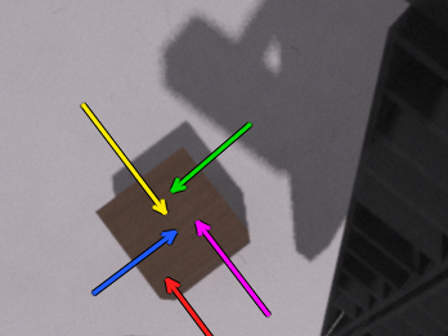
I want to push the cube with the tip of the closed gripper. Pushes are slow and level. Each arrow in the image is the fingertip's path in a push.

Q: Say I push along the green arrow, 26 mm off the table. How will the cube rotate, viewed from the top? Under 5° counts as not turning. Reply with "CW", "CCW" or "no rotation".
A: CCW
